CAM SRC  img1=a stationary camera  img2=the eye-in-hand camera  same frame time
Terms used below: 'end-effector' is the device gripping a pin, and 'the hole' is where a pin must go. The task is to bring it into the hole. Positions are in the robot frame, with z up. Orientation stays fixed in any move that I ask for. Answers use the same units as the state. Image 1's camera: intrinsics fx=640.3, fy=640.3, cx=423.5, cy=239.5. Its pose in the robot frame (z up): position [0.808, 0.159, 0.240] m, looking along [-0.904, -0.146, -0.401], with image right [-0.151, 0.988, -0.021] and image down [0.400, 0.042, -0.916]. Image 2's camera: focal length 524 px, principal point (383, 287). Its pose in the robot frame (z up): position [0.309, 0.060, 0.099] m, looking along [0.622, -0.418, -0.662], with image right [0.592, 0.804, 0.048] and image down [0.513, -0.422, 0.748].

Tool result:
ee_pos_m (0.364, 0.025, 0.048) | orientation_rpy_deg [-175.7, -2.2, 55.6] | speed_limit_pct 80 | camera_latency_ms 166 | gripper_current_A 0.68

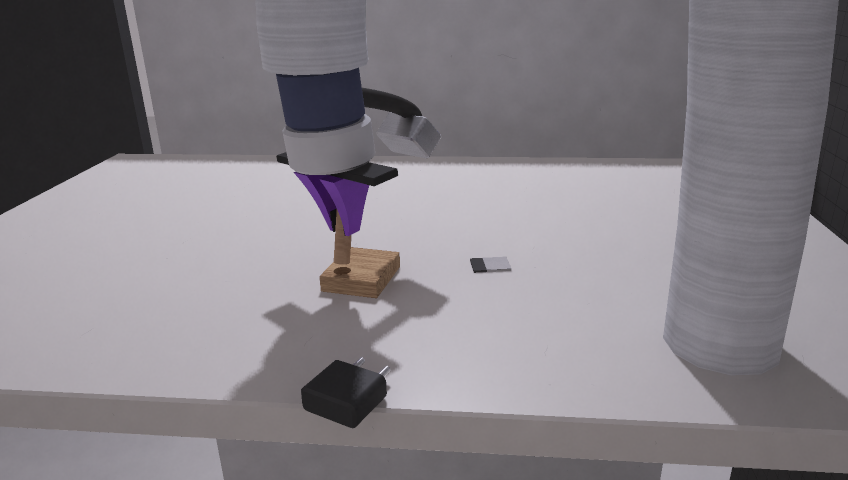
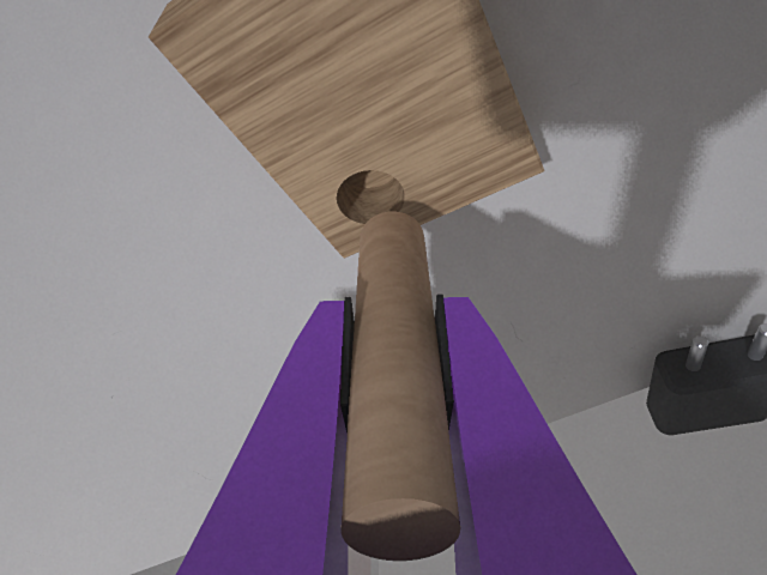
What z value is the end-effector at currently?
0.048 m
